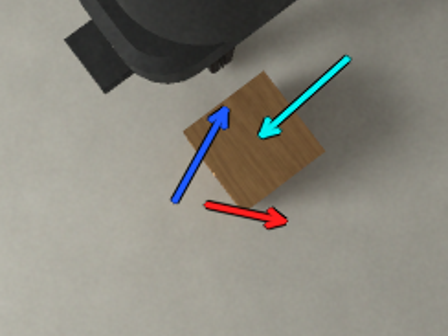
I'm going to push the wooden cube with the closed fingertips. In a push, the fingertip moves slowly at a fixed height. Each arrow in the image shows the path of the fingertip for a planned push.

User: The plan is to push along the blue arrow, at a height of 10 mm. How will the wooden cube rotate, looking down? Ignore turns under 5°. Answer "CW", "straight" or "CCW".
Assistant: CW
